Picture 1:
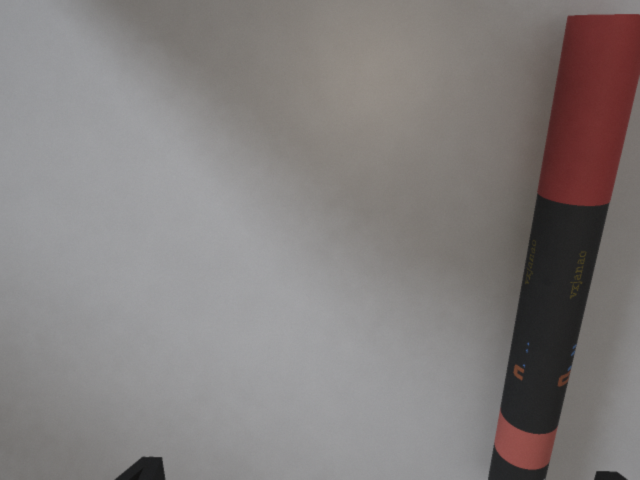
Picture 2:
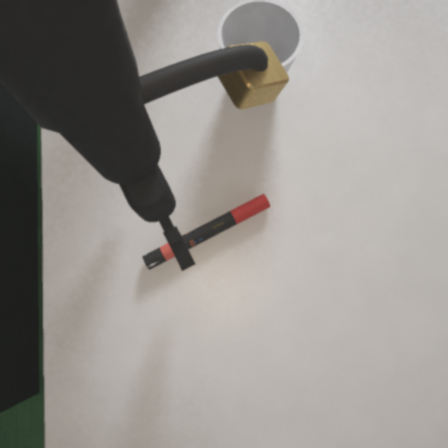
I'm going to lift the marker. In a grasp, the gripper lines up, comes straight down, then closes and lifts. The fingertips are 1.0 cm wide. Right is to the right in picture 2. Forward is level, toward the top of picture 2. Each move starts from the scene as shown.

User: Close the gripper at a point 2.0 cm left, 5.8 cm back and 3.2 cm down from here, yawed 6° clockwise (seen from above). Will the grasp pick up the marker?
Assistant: No

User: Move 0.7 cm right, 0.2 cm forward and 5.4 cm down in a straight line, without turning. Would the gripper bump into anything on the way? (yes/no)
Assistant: yes

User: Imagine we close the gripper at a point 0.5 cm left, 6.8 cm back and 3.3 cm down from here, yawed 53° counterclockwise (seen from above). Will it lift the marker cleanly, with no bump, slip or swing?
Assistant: No.

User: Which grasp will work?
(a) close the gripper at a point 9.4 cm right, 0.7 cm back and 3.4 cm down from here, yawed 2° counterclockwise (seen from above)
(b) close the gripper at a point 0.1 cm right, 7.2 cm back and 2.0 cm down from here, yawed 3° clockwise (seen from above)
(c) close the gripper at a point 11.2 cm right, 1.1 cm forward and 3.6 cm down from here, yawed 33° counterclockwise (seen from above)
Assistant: (a)

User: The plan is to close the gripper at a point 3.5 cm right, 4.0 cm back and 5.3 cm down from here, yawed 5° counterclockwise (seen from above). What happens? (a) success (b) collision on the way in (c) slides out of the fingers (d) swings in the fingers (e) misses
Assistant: b

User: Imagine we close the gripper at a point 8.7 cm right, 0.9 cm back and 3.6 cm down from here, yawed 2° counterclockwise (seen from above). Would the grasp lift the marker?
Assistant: Yes.

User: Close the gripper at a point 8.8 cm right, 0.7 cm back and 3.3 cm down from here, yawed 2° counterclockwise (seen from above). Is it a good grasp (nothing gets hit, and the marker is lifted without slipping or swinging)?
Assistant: Yes

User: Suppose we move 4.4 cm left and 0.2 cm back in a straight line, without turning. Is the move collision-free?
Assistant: Yes

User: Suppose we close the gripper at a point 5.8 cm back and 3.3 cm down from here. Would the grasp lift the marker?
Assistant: Yes.

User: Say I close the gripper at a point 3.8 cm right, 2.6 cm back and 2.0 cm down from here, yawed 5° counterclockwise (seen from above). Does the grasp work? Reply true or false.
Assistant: false

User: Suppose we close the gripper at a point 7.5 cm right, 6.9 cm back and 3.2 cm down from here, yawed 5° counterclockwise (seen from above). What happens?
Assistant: A finger hits the marker on the way in.

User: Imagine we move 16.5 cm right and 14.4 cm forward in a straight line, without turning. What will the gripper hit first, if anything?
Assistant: The cup

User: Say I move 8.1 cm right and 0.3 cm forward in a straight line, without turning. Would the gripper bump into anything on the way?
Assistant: No.

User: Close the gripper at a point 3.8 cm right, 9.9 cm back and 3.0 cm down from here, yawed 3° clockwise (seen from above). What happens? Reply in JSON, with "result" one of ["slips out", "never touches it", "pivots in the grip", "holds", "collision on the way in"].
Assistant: {"result": "collision on the way in"}
